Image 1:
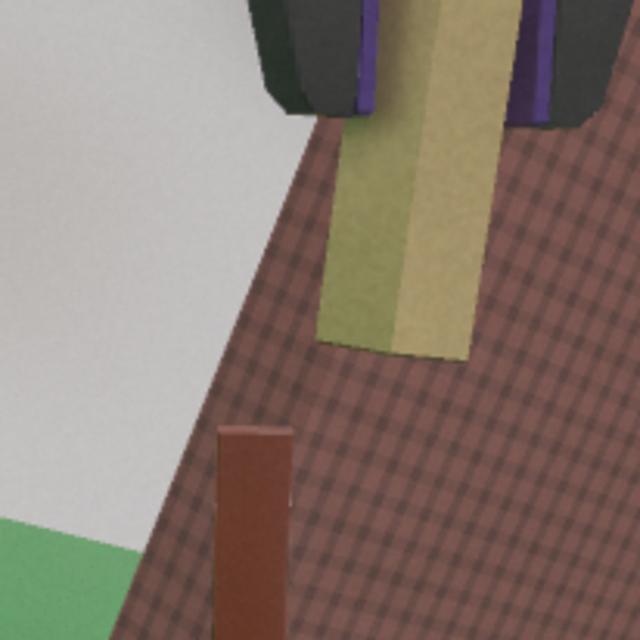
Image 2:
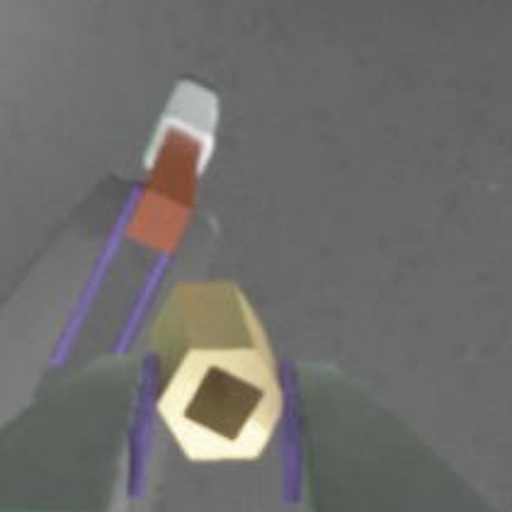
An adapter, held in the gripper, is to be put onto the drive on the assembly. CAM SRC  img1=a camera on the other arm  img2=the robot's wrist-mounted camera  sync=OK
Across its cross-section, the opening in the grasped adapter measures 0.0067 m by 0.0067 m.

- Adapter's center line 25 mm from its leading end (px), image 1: (439, 16)
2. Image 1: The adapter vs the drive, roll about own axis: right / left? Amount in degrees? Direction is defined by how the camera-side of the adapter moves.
Left, 4 deg
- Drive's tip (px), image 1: (255, 430)
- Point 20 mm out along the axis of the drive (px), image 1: (263, 181)
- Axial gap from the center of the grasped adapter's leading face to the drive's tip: 7.3 mm
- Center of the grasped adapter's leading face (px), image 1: (391, 351)
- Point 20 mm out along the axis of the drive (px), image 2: (150, 253)
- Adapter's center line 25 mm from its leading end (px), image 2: (220, 394)
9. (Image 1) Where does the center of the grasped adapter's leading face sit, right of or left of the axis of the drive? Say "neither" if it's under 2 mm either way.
Right
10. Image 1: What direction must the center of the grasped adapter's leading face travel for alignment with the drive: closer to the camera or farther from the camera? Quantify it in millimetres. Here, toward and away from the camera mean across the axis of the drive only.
Farther, 7.8 mm
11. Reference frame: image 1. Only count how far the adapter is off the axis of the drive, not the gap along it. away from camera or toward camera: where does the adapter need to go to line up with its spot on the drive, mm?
away from camera, 7.8 mm
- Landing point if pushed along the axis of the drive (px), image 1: (386, 444)
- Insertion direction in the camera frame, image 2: [-0.01, -0.27, 0.96]
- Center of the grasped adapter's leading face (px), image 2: (205, 328)
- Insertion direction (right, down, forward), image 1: [-0.03, 0.96, 0.27]
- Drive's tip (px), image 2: (158, 222)
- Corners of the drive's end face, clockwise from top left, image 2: (146, 188), (192, 210), (171, 255), (125, 234)
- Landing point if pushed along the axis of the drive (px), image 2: (206, 314)
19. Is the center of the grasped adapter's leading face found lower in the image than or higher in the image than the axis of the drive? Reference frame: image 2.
Lower
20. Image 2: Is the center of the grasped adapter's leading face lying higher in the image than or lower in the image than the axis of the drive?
Lower
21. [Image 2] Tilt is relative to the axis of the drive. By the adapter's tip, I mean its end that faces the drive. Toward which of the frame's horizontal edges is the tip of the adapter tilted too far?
Toward the top edge
